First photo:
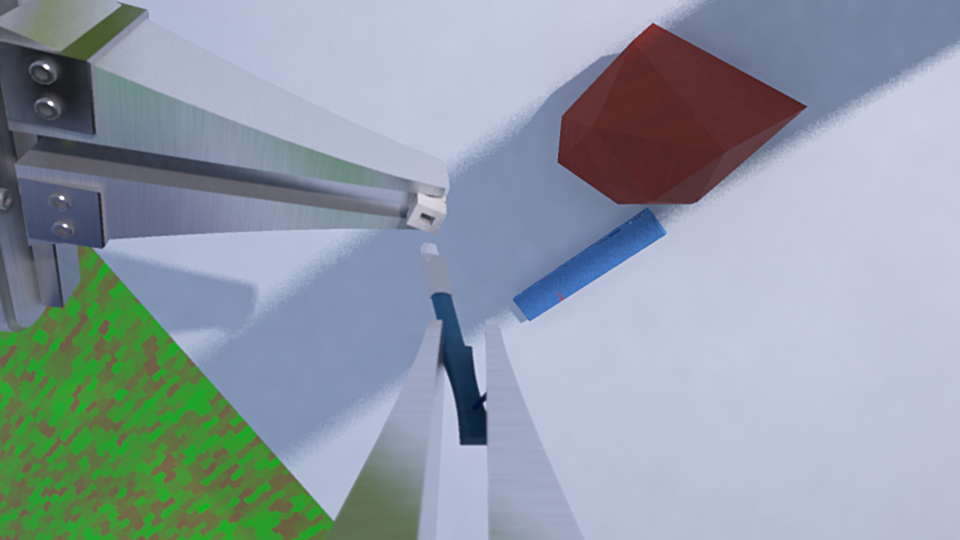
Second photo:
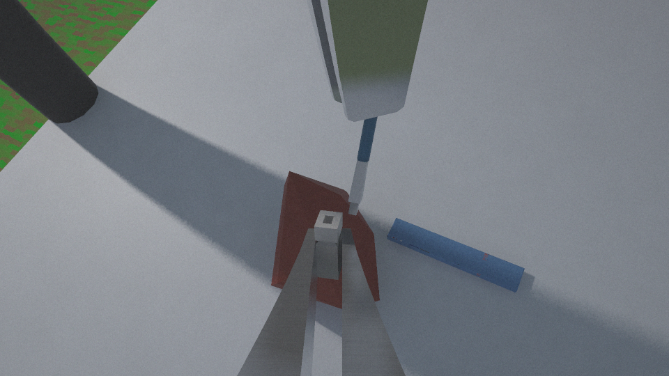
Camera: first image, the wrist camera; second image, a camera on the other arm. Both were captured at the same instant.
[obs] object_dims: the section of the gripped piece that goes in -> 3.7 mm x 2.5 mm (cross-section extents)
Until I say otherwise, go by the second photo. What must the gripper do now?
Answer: Swing the gripped piece's tail end 10 degrees left and 14 degrees to the near side, pivoting on its leading end. Shift the gripped piece 7.8 mm left and 2.3 mm to the near side. Then slide it straight in.

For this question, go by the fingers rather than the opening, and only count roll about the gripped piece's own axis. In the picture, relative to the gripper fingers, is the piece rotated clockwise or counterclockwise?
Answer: It's rotated clockwise.

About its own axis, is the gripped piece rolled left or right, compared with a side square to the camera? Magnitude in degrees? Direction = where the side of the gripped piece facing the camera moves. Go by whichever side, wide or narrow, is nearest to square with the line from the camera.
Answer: Hard to tell from this view: somewhere between 20 degrees left and 12 degrees right. A closer look or another angle would help.

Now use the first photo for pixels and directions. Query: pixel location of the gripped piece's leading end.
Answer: (428, 246)

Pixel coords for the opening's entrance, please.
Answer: (426, 219)

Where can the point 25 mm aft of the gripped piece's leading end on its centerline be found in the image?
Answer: (447, 318)

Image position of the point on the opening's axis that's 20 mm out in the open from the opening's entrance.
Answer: (426, 263)

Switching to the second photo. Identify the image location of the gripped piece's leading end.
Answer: (353, 212)

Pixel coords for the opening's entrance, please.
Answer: (328, 219)

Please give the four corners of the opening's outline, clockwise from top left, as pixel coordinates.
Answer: (325, 215), (334, 216), (331, 223), (322, 222)

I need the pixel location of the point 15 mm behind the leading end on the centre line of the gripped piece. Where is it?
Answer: (361, 168)

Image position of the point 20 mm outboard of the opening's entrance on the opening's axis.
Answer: (326, 165)

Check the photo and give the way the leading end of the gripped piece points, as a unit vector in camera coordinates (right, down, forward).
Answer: [-0.16, 0.93, 0.34]

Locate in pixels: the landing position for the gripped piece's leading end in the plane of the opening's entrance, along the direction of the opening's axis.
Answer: (353, 214)

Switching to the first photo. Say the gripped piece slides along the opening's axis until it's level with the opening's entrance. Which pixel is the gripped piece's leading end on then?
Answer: (428, 244)

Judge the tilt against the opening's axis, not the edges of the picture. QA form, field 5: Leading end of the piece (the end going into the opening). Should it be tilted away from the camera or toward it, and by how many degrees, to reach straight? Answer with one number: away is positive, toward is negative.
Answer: 13°

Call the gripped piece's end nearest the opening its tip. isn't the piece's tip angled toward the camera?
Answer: yes

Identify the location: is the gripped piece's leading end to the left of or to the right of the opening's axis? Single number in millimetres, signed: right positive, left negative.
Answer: 0.4

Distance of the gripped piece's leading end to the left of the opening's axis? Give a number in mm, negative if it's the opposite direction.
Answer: -0.4
